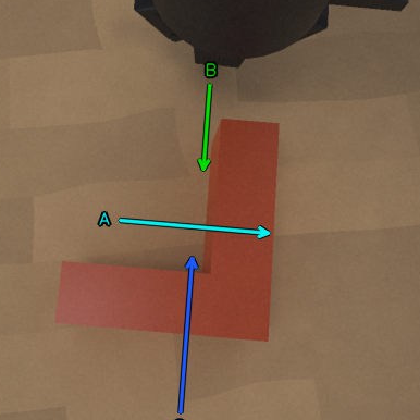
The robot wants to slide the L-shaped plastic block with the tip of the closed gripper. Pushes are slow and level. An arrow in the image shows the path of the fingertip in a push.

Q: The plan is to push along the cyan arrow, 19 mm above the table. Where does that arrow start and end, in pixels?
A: From [120, 220] to [267, 233]

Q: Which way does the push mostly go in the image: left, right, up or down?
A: right

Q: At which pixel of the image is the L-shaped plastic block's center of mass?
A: [196, 257]

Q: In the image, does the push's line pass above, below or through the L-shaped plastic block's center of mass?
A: Above it

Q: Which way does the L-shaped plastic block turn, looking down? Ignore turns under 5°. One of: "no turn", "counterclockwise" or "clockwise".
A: clockwise
